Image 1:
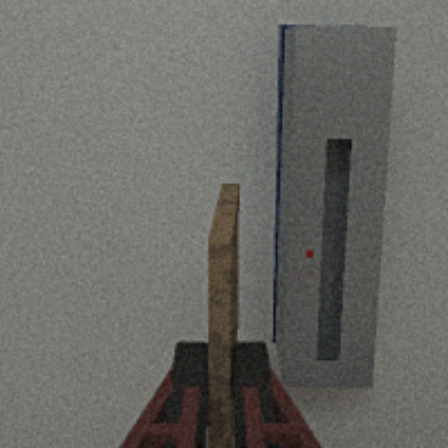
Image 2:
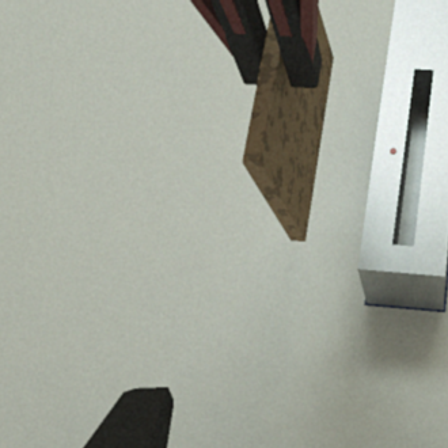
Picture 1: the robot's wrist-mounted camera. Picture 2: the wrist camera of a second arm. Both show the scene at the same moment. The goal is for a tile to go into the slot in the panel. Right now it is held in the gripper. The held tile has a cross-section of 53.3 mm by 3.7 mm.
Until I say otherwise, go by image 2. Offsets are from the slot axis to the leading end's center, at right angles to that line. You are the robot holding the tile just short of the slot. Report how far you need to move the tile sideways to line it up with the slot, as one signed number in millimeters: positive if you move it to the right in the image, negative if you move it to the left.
+25.7 mm
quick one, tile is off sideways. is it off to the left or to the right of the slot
to the left
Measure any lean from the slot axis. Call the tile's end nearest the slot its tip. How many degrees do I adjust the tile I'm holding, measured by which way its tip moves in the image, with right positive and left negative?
-3.7°
